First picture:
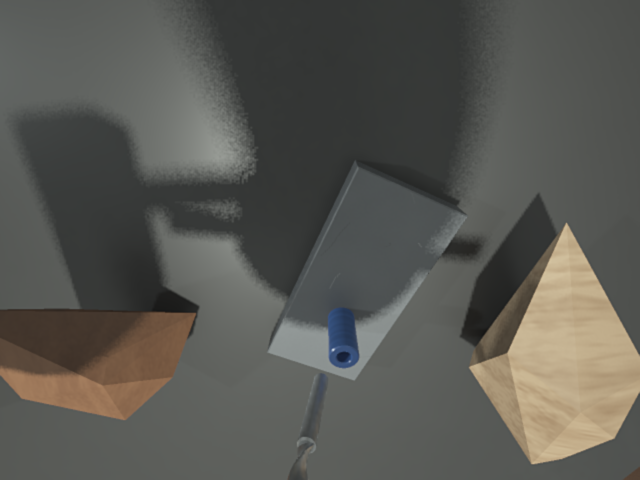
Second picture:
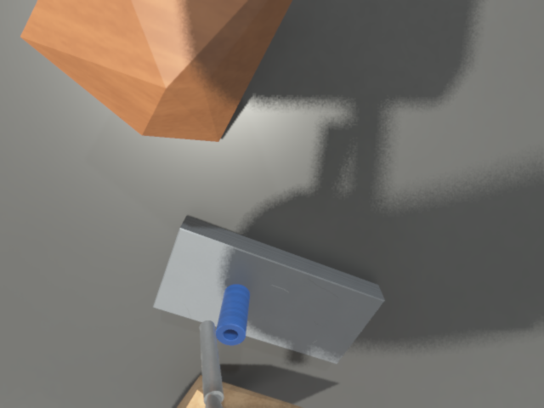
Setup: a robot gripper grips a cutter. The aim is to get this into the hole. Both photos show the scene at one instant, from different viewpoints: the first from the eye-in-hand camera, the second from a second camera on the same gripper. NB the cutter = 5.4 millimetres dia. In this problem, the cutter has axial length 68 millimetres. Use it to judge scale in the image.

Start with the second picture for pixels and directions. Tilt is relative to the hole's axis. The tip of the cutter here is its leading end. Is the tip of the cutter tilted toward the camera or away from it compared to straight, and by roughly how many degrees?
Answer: Away from the camera, 11°
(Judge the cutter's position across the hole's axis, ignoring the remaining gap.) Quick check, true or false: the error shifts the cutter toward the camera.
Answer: True
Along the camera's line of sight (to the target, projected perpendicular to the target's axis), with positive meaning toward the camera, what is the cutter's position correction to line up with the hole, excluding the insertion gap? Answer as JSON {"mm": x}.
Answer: {"mm": -6.4}
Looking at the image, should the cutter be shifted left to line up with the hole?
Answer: No
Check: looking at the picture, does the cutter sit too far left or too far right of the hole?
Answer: Too far left
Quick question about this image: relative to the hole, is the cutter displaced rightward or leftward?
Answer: It's displaced leftward.
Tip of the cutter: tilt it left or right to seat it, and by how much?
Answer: Right by 13°
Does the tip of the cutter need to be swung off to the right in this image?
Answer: Yes.
